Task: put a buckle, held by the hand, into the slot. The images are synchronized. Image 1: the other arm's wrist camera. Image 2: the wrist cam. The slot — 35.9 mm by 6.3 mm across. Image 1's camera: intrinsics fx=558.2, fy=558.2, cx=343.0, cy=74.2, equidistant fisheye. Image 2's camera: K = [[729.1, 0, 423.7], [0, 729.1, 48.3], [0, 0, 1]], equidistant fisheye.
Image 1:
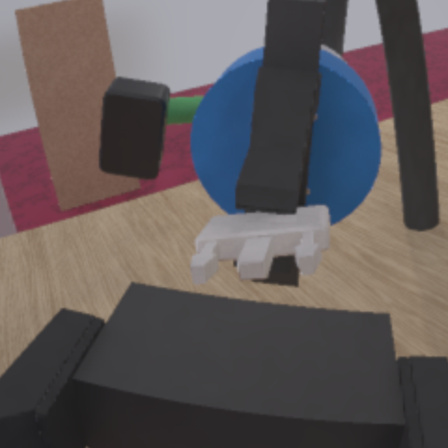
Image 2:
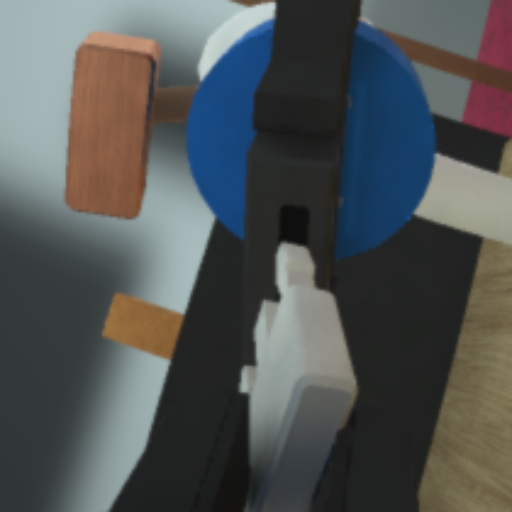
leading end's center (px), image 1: (251, 271)
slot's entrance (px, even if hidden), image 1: (264, 339)
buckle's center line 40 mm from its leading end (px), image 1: (268, 225)
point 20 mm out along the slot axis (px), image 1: (273, 289)
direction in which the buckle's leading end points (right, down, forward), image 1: [0.02, 0.02, -1.00]
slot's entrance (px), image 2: (291, 279)
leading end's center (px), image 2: (272, 316)
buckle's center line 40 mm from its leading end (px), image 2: (290, 469)
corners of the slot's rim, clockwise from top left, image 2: (280, 203), (310, 206), (302, 347), (274, 344)
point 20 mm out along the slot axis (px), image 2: (281, 329)
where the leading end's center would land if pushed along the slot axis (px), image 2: (286, 254)
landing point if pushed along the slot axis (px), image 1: (234, 331)

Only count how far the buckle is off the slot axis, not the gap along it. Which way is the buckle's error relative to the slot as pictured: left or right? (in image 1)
Left

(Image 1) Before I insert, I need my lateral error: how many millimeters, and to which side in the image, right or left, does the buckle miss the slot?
6.3 mm, left

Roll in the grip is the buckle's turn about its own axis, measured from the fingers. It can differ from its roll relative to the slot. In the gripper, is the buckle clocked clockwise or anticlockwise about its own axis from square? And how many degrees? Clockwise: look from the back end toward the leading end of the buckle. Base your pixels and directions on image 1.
clockwise, 13 degrees

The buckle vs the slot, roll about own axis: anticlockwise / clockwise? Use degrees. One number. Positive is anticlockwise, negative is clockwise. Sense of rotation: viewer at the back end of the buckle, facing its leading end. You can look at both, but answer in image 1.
-13

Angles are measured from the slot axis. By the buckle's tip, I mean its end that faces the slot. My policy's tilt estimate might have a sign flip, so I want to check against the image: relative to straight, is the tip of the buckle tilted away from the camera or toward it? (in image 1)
The tip is tilted toward the camera.

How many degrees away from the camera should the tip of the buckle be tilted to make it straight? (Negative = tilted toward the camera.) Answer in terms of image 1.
10°
